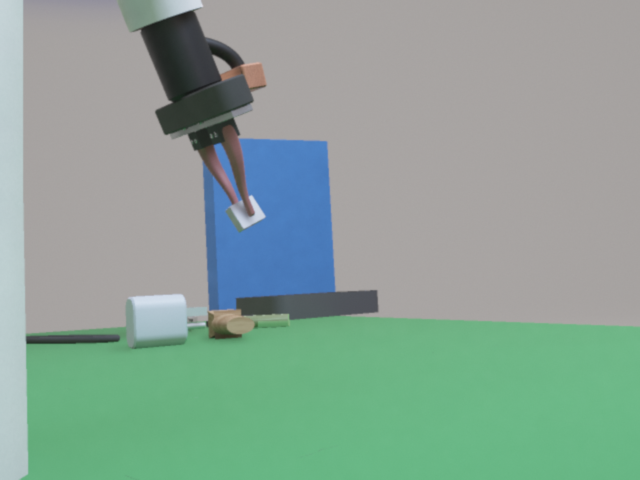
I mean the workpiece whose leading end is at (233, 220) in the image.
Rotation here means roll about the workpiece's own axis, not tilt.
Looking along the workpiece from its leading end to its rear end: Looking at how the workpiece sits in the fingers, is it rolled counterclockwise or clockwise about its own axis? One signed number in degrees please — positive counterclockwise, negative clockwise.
+18
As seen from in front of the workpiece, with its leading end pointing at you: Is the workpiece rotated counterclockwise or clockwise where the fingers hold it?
counterclockwise
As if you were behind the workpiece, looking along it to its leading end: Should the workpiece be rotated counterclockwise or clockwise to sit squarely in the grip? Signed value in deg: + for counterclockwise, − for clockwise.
+18
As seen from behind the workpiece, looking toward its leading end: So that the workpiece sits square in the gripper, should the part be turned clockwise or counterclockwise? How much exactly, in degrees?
18° counterclockwise
